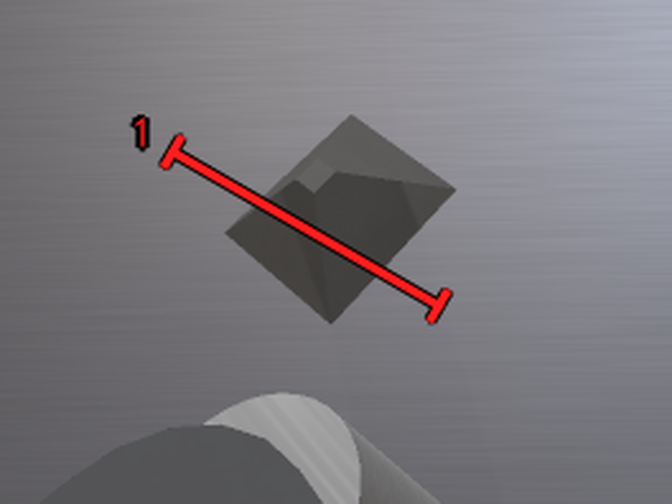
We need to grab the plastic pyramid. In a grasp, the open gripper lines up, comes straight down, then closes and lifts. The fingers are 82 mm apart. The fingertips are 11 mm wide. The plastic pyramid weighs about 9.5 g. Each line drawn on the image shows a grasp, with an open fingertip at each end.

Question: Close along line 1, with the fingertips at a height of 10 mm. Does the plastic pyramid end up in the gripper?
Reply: No.
